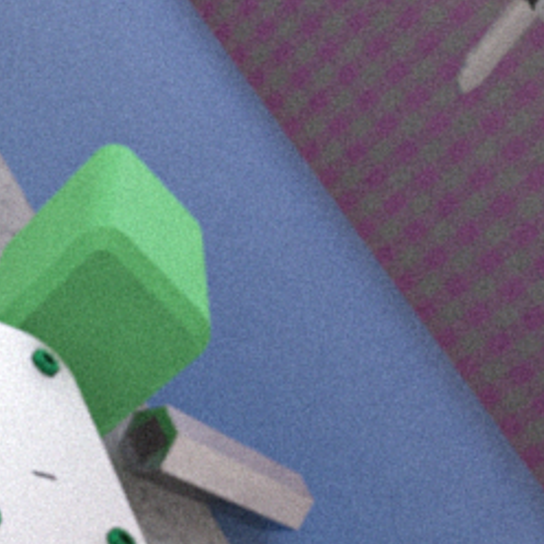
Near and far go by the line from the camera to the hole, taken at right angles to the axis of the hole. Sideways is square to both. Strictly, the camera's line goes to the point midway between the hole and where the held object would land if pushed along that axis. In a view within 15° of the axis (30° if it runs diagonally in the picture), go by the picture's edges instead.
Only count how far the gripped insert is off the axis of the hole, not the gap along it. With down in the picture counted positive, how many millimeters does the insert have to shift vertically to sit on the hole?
-1 mm

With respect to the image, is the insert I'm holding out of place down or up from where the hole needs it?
down

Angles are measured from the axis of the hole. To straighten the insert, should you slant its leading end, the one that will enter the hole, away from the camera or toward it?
away

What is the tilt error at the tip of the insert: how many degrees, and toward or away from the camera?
20° toward the camera

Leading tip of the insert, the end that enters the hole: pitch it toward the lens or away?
Away

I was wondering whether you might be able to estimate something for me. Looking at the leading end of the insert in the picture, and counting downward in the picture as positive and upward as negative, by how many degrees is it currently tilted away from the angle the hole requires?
+7°

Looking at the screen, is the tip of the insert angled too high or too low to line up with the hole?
Too low
